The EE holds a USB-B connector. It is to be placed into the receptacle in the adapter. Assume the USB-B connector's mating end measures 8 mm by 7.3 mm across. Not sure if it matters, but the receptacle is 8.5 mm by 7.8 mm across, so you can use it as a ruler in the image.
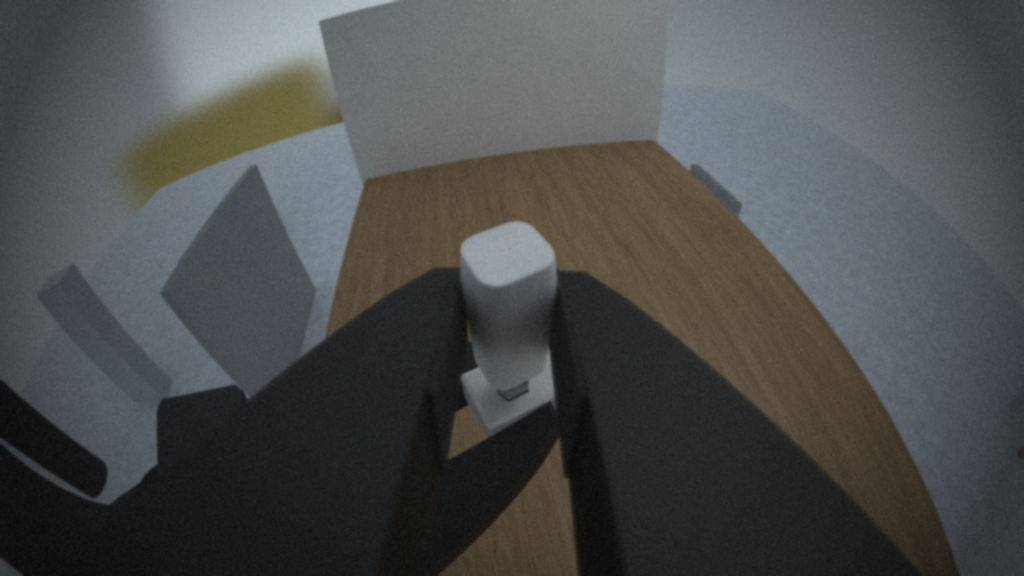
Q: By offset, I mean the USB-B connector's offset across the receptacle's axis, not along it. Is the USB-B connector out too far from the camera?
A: No
